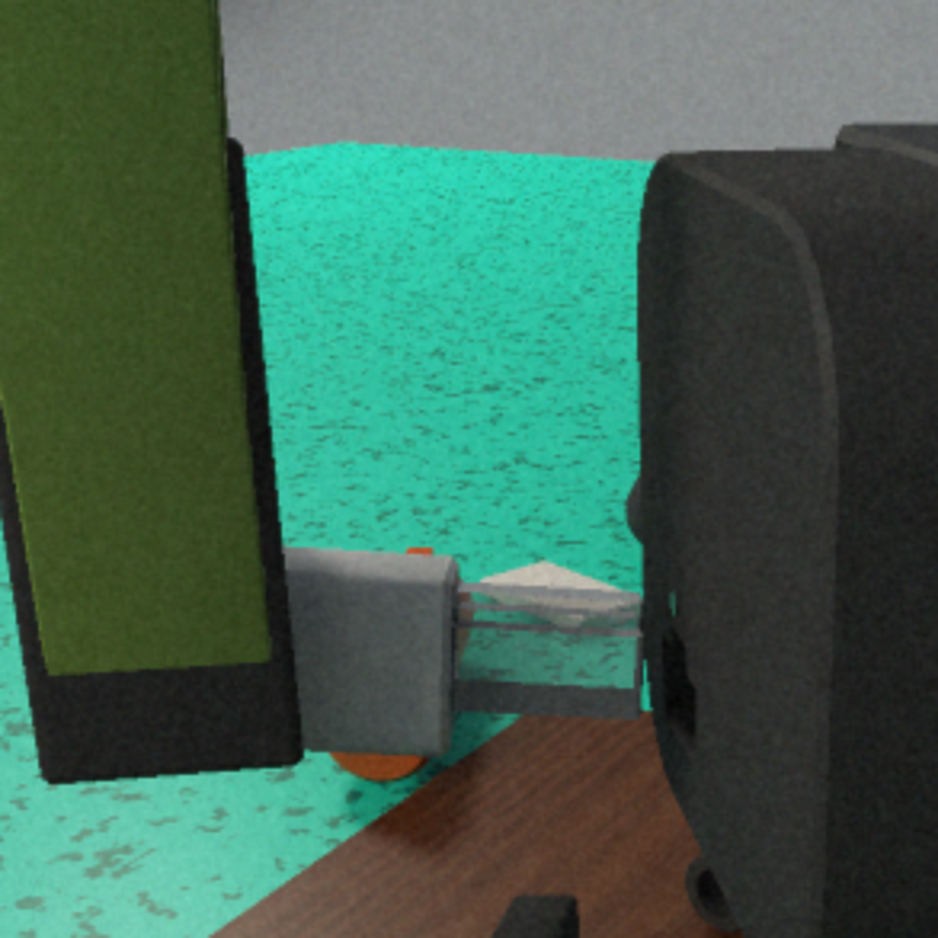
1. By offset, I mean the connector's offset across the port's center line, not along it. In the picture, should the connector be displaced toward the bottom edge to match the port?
Yes

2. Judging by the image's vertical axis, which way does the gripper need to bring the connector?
Down

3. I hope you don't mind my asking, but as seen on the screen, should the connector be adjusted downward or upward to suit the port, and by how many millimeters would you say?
Downward, 3 mm

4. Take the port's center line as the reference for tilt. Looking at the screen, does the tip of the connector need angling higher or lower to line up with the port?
Higher

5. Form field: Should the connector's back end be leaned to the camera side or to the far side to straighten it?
The back end should be leaned 6° to the camera side.
